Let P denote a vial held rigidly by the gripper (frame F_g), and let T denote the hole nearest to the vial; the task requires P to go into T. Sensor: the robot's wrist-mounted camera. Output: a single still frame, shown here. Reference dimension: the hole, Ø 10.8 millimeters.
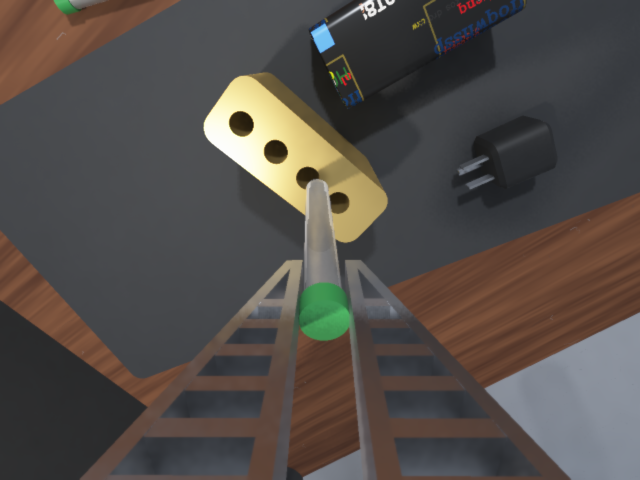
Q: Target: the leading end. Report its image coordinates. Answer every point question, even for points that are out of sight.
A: [317, 189]
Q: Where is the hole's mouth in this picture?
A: [307, 178]
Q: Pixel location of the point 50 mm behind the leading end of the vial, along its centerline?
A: [320, 243]
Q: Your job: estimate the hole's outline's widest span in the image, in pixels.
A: 24 px
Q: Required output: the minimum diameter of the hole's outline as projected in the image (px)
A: 23 px
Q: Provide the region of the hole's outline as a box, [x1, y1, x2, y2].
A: [295, 166, 319, 189]
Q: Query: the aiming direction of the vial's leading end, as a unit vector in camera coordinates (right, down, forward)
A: [-0.03, -0.47, 0.88]
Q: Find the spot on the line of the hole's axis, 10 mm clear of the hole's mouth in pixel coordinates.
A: [307, 184]
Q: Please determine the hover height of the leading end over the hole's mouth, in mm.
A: 8.5 mm
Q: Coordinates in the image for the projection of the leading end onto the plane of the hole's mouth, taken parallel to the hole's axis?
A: [317, 183]
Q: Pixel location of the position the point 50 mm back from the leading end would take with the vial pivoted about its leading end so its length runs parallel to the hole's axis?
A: [317, 238]
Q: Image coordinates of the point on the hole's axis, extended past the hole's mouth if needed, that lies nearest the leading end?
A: [307, 183]
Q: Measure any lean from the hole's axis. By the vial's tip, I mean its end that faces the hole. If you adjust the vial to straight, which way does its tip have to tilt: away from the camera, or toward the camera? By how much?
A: Away from the camera, 2 degrees
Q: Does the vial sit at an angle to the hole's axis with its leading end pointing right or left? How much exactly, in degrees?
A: Left, 1°
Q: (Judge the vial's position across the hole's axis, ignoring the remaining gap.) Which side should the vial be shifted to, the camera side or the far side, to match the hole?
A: The camera side, 2.2 mm.
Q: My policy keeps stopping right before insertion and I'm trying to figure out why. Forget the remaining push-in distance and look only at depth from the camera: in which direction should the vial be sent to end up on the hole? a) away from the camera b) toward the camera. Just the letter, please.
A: b
